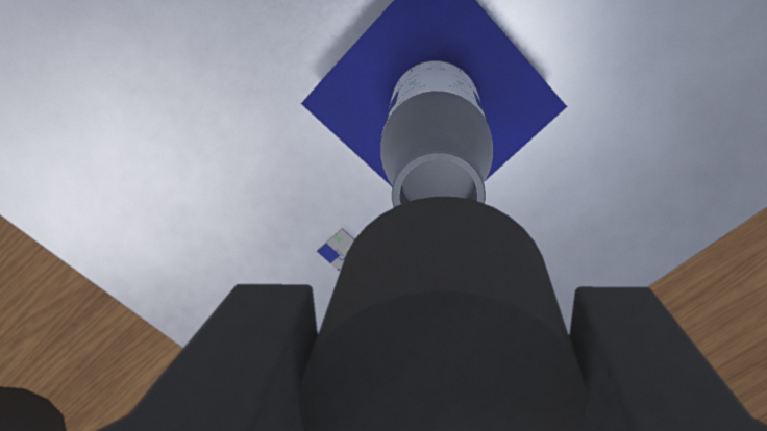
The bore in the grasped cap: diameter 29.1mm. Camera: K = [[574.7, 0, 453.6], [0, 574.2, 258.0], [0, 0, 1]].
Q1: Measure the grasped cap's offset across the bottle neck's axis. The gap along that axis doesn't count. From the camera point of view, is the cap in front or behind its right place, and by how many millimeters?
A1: In front, 18 mm
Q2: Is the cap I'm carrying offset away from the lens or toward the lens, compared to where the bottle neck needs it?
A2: It's offset toward the lens.
